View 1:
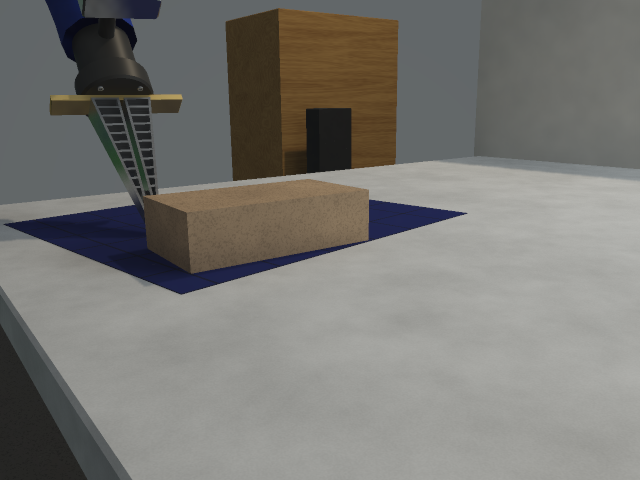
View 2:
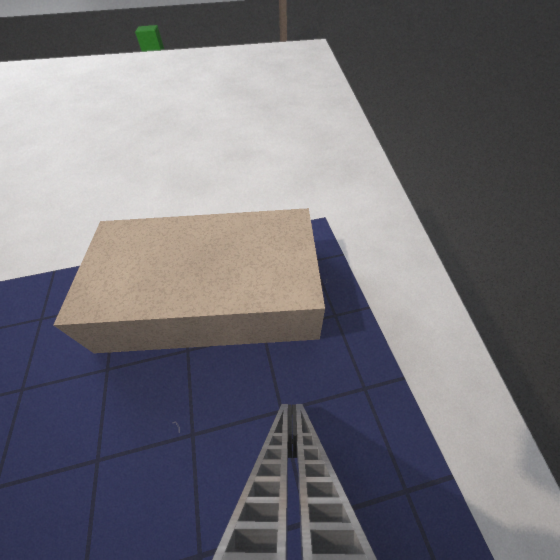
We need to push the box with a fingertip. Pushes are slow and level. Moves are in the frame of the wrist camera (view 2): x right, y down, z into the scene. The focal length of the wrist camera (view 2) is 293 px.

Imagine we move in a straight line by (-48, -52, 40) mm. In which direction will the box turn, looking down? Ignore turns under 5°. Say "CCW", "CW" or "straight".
straight
